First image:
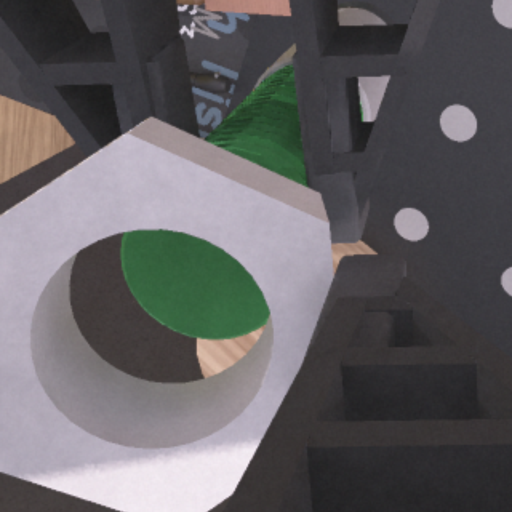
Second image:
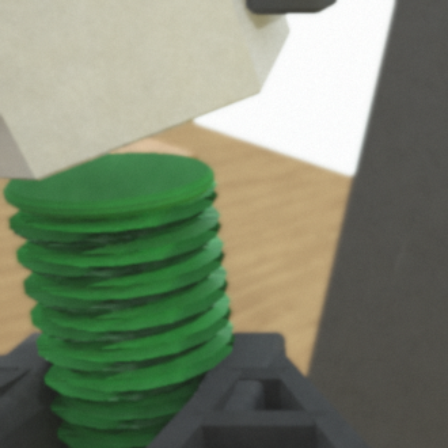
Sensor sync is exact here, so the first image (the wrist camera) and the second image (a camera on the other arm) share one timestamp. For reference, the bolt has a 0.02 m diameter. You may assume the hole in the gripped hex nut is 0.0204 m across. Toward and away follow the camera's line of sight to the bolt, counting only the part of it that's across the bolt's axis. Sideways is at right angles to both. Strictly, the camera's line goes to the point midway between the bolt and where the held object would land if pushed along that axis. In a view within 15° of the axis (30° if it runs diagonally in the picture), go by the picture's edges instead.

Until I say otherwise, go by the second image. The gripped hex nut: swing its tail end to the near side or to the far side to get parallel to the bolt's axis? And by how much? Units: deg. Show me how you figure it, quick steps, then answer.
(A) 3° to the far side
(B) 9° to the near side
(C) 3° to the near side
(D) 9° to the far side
If it were straight, the gripped hex nut would be seen about 81° from end-on
It's seen about 78° from end-on
Its tail end leans 81 - 78 = 3° to the near side, so its leading end points to the far side
Answer: A
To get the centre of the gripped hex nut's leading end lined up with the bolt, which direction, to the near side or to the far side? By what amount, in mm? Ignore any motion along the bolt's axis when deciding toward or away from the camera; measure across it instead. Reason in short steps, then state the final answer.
The second image: leading end at (114, 100), bolt at (111, 174)
The first image: leading end at (173, 291), bolt at (206, 266)
Let g be the gap along the axis, d the offset away from the second image's camera, and s the offset to the right in the second image
s ≈ 1.4 mm
In the second image it looks 6.6 mm out along the axis: 0.97 g + 0.24 d = 6.6
In the first image it looks -1.2 mm across the axis (right is positive): 0.86 d - 0.5 s = -1.2
Solving: g = 6.9 mm, d = -0.6 mm
Answer: far side, 0.6 mm
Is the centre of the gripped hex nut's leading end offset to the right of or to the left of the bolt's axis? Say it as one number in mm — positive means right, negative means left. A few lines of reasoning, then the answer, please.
Leading end at (114, 100), bolt at (111, 174)
Gap along the axis ≈ 7.0 mm
Pushed straight on, it lands at (126, 174)
Its miss has a component of 15.1 px right
Scale that way ≈ 11.01 px/mm
Offset = 15.1 / 11.01 = 1.4 mm
Answer: +1.4
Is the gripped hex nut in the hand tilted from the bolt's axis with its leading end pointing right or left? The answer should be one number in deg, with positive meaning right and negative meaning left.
+15
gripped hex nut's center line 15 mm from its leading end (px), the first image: (157, 334)
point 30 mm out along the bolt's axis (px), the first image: (108, 406)
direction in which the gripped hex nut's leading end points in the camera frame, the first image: [-0.24, -0.21, 0.95]
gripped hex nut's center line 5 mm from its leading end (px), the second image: (90, 46)
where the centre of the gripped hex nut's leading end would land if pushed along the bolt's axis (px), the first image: (192, 265)
